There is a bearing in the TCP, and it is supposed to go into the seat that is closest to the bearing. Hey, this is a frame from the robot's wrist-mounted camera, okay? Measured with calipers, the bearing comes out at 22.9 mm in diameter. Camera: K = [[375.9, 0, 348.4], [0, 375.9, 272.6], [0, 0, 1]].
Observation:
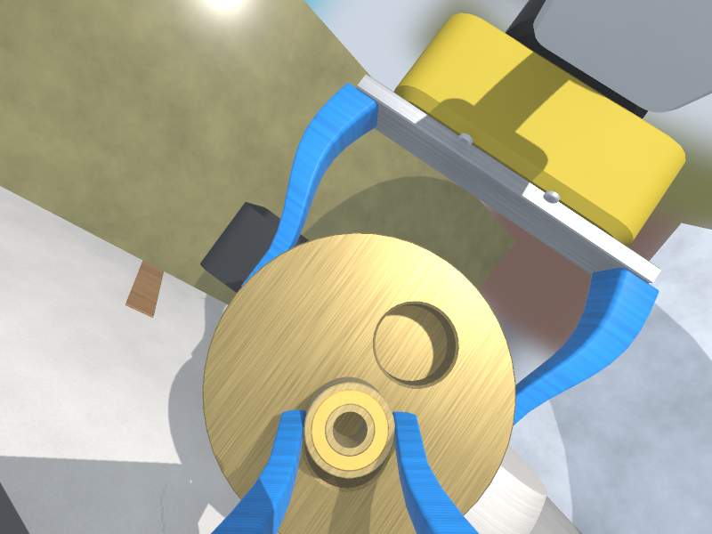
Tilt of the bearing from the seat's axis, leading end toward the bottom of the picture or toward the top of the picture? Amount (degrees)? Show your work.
Leading end at x=347, y=419
10 mm back along its center line: x=349, y=429
If it were straight, that would be at x=347, y=429
The difference has a component of 0.0 px toward the bottom of the picture
At about 4.18 px/mm, that's 0.0 / 4.18 = 0.0 mm
Its rear end leans asin(0.0 / 10) = 0° that way
Answer: 0°

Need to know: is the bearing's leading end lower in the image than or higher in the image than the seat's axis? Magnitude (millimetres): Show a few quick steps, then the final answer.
Leading end at x=347, y=419, seat at x=346, y=444
Gap along the axis ≈ 1.1 mm
Pushed straight in, it lands at x=347, y=418
Its miss has a component of 25.9 px toward the top of the picture
Scale that way ≈ 3.77 px/mm
Offset = 25.9 / 3.77 = 6.9 mm
Answer: 6.9 mm higher

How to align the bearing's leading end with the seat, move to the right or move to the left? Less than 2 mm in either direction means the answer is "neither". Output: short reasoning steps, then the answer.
Leading end at x=347, y=419, seat at x=346, y=444
Gap along the axis ≈ 1.1 mm
Pushed straight in, it lands at x=347, y=418
Its miss has a component of 1.2 px to the right
Scale that way ≈ 3.59 px/mm
Offset = 1.2 / 3.59 = 0.3 mm
Answer: neither
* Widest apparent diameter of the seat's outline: 88 px
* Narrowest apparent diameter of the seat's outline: 83 px
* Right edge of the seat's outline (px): x=388, y=444
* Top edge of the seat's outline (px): x=346, y=400
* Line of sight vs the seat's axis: 17°
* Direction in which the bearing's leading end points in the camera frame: [-0.06, 0.14, 0.99]
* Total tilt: 4°
